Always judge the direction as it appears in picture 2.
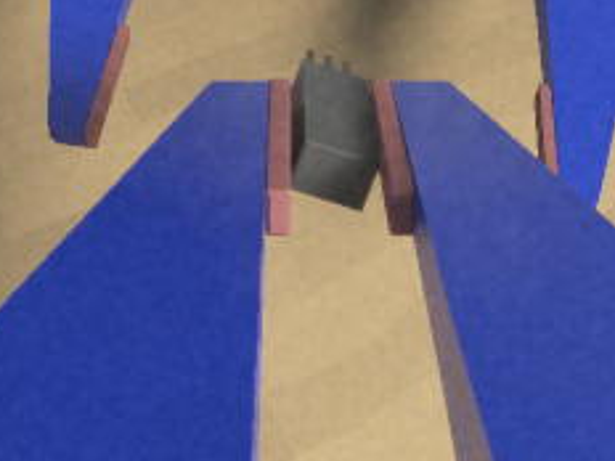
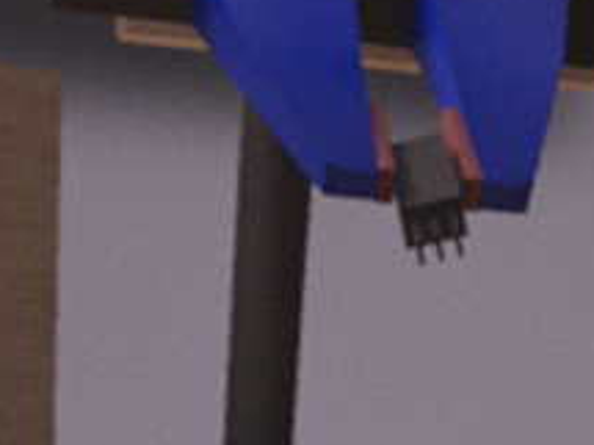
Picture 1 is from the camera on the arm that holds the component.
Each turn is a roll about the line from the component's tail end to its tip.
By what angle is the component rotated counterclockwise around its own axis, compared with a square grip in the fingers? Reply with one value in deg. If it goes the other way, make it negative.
19
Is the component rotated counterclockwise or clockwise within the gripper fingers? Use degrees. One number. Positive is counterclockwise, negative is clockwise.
19
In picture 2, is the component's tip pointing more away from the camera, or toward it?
toward
